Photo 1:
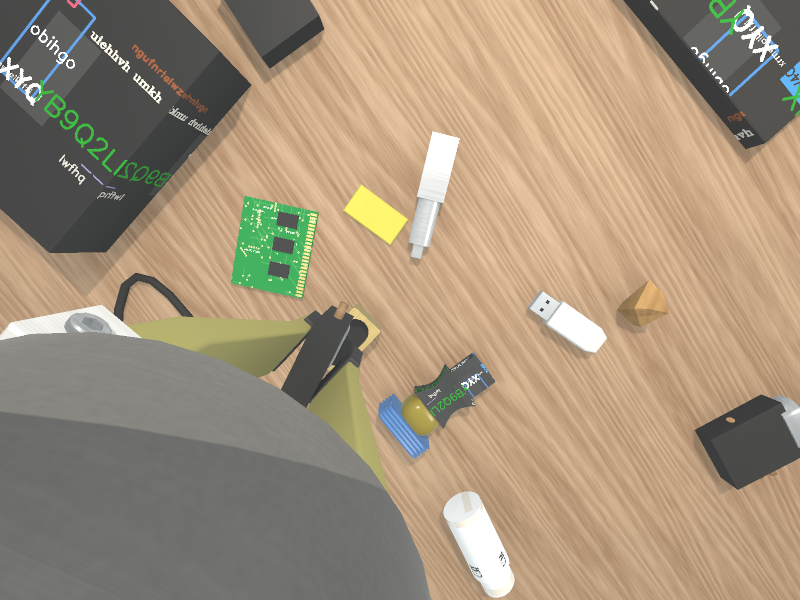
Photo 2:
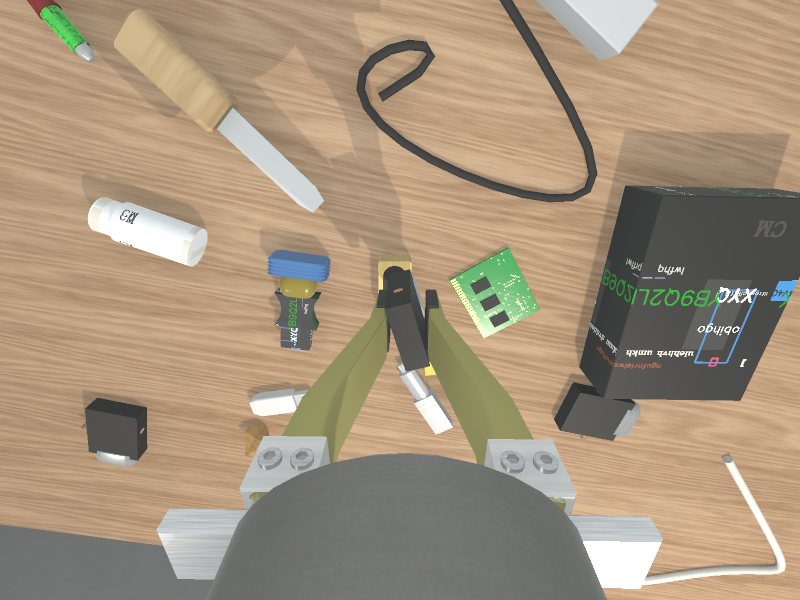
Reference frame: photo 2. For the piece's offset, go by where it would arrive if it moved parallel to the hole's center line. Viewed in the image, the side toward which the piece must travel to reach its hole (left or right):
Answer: Left

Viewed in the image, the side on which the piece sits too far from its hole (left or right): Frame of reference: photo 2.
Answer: Right

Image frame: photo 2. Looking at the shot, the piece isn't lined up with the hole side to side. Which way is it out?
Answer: Right

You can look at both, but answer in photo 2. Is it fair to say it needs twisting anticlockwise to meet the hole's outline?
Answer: No

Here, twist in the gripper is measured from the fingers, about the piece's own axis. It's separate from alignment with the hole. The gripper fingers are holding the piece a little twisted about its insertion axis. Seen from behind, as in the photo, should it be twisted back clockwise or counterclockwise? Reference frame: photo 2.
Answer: Clockwise

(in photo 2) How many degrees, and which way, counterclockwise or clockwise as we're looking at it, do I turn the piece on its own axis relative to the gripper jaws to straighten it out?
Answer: 16 degrees clockwise

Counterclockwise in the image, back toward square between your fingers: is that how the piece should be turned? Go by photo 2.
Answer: No
